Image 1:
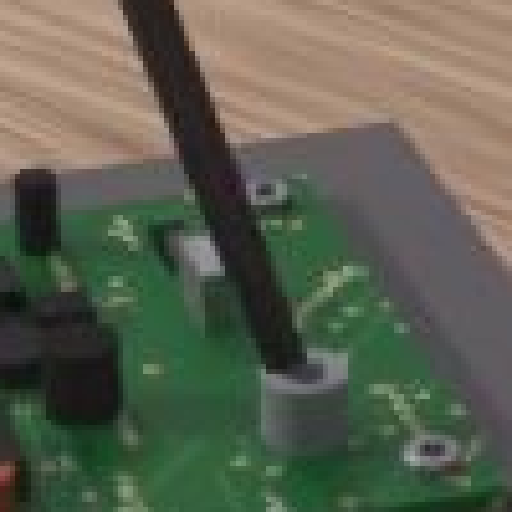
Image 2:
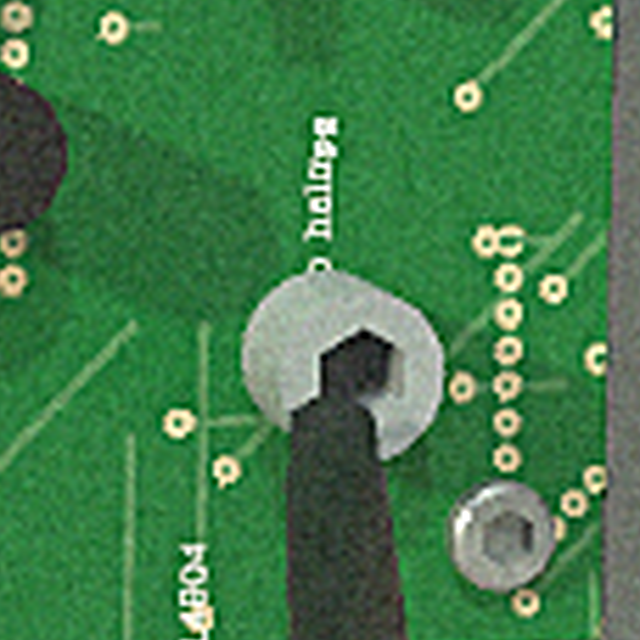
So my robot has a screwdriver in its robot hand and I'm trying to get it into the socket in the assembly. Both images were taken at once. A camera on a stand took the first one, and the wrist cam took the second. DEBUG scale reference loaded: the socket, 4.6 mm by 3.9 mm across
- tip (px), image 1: (285, 362)
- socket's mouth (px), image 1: (304, 371)
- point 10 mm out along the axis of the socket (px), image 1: (300, 268)
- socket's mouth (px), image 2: (363, 377)
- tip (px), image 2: (331, 434)
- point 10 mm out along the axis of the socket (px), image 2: (435, 420)
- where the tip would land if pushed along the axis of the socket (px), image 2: (315, 424)
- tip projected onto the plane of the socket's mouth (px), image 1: (286, 386)

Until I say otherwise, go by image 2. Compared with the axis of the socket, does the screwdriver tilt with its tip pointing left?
no

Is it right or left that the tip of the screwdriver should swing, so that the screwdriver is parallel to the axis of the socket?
left

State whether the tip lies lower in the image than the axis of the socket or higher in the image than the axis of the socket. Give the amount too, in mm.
lower, 2 mm

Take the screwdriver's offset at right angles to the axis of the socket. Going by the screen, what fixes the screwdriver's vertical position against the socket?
Bring it higher

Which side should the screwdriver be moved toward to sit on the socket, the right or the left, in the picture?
right

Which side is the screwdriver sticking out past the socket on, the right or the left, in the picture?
left

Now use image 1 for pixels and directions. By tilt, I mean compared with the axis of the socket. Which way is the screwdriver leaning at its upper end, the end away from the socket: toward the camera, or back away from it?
Toward the camera

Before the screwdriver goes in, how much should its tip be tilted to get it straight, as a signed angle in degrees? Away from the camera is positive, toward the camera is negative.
-5°

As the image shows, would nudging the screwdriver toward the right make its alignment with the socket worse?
No

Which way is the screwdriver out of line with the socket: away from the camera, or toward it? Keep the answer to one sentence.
It is out of line toward the camera.

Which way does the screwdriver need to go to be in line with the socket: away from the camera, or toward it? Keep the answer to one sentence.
It needs to go away from the camera.
